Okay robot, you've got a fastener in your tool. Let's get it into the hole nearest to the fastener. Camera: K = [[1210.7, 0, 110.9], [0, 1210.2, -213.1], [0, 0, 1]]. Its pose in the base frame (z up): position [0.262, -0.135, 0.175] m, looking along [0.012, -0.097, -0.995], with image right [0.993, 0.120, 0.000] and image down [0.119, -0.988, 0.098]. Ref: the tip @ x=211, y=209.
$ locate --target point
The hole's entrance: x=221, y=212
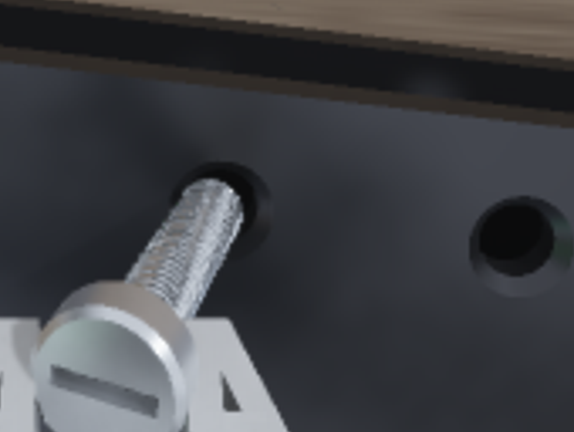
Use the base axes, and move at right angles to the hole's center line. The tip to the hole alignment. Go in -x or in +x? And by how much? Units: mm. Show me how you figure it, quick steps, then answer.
Move right ≈ 1.1 mm, along [0.95, 0.31, 0.00]
Move away from the camera ≈ 1.2 mm, along [0.31, -0.95, 0.00]
x: 1.1 × 0.95 + 1.2 × 0.31 = 1.4 mm
So: +x, 1.4 mm
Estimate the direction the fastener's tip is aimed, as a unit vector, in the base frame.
[0.32, 0.02, -0.95]
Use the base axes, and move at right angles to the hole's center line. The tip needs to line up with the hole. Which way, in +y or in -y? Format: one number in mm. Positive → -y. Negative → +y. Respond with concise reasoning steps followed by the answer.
Move right ≈ 1.1 mm, along [0.95, 0.31, 0.00]
Move away from the camera ≈ 1.2 mm, along [0.31, -0.95, 0.00]
y: 1.1 × 0.31 + 1.2 × -0.95 = -0.8 mm
So: 0.8
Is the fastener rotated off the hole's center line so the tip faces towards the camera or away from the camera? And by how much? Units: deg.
Away, 5°
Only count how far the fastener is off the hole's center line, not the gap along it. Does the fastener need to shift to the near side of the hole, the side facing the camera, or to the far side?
far
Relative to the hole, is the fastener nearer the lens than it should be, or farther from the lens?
Nearer
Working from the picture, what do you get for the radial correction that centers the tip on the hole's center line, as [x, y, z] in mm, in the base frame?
[1.4, -0.9, 0.0]
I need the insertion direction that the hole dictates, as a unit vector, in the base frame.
[0.00, 0.00, -1.00]
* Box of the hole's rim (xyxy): [182, 175, 259, 249]
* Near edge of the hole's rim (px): x=214, y=175
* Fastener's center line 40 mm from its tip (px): x=107, y=384
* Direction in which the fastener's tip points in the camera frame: [0.32, -0.07, 0.95]
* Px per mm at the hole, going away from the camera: 7.7
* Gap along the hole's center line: 1.3 mm
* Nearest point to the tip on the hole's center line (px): x=222, y=217
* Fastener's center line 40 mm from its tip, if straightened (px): x=248, y=406
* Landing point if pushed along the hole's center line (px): x=211, y=204
